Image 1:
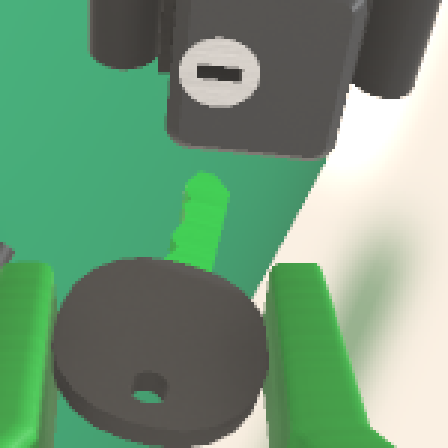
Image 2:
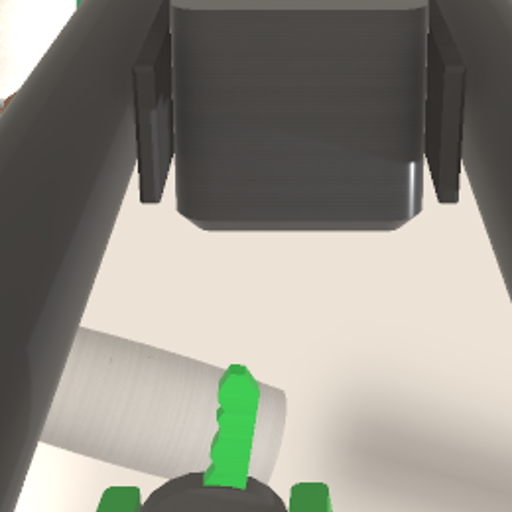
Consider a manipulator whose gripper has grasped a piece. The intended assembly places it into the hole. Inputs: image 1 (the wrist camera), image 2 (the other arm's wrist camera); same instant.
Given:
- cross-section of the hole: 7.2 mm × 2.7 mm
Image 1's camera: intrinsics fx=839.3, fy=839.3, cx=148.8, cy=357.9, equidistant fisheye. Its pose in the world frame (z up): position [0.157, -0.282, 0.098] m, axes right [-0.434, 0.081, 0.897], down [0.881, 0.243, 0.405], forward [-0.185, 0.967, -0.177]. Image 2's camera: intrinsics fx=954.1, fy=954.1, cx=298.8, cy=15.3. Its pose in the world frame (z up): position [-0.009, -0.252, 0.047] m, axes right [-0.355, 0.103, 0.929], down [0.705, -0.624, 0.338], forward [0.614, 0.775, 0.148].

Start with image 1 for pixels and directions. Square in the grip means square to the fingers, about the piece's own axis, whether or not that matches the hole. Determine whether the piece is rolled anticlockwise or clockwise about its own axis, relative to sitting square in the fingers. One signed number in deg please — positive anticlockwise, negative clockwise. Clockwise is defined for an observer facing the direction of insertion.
-8

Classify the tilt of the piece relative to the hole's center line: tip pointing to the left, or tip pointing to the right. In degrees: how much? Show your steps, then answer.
Tip at (206, 180)
30 mm back along its center line: (161, 346)
If it were straight, that would be at (200, 349)
The difference has a component of 39.5 px to the left
At about 9.18 px/mm, that's 39.5 / 9.18 = 4.3 mm
Its back end leans asin(4.3 / 30) = 8° that way, so its tip points to the right
So: right, 8°
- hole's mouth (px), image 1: (219, 72)
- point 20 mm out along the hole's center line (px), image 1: (219, 143)
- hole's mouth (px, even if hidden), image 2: (247, 182)
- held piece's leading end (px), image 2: (237, 369)
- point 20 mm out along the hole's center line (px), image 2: (248, 318)
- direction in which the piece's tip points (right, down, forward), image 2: [0.14, -0.96, -0.23]
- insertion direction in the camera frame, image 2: [0.00, -0.98, -0.22]
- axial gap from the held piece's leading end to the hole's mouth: 28.2 mm
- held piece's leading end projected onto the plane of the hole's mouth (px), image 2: (234, 181)
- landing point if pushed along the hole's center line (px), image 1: (208, 74)

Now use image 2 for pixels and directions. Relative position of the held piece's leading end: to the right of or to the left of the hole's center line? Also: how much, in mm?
left, 1.6 mm

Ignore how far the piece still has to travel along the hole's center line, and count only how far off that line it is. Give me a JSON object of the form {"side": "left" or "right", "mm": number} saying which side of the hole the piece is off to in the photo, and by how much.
{"side": "left", "mm": 1.6}
